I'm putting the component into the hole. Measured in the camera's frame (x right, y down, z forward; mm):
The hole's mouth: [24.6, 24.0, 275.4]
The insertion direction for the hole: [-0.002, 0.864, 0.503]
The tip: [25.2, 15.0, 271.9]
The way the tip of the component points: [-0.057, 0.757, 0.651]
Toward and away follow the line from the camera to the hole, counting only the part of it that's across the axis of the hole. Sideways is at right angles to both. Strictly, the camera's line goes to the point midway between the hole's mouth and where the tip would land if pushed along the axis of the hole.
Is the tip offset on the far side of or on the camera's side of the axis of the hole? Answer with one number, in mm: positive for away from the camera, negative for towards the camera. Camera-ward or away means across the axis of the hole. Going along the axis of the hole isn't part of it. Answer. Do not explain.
2
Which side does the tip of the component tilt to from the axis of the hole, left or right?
Left
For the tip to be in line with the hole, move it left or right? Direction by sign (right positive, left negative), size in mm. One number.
0
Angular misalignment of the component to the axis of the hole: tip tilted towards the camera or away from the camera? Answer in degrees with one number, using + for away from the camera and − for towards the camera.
10
